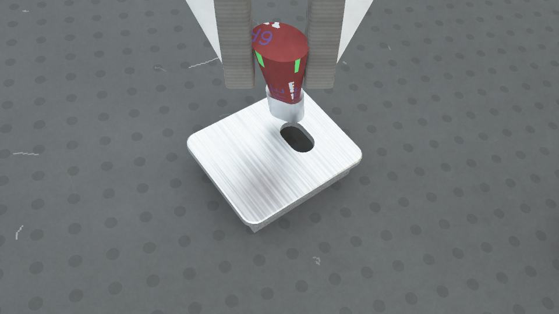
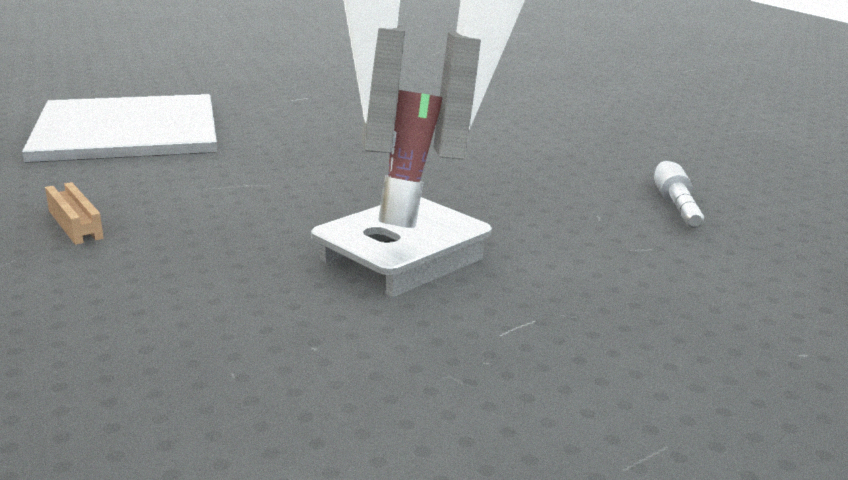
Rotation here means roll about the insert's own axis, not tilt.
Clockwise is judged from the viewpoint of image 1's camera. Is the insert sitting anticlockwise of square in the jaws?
No
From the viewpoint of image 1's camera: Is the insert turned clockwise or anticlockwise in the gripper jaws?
Clockwise
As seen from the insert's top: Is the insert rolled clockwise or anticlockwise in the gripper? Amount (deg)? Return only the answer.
Clockwise, 24°
